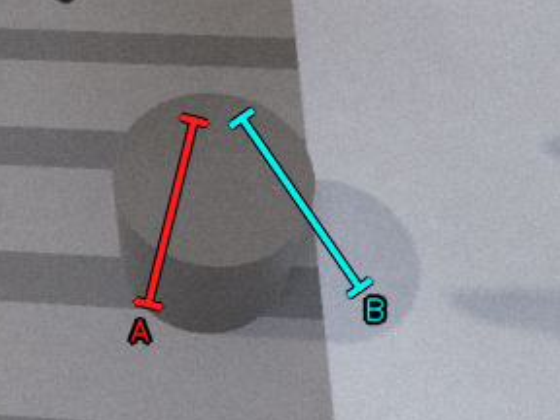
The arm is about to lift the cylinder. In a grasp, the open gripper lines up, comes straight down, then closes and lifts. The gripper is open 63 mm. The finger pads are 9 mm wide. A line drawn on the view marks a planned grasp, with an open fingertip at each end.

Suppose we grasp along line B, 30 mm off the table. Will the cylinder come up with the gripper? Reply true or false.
false
